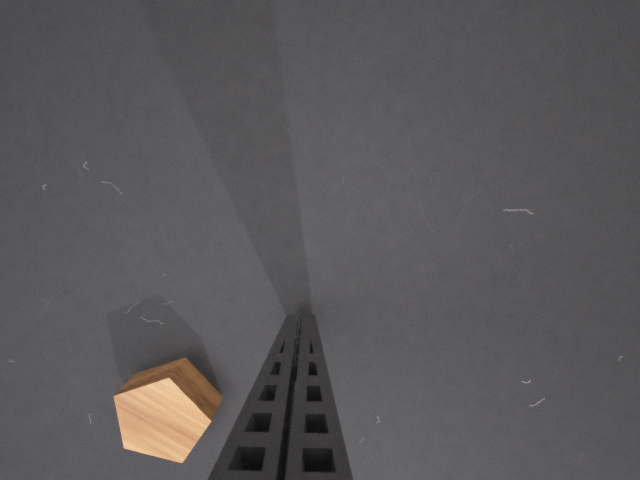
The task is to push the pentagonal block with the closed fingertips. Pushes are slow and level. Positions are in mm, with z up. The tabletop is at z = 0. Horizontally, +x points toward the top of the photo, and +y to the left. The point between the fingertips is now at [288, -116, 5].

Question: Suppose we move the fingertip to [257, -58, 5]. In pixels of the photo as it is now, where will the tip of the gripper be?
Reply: [163, 393]

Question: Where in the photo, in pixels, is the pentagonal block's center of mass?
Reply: [168, 409]

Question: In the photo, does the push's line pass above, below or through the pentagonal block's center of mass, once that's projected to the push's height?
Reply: Above it

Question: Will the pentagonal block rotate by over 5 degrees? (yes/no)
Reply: yes
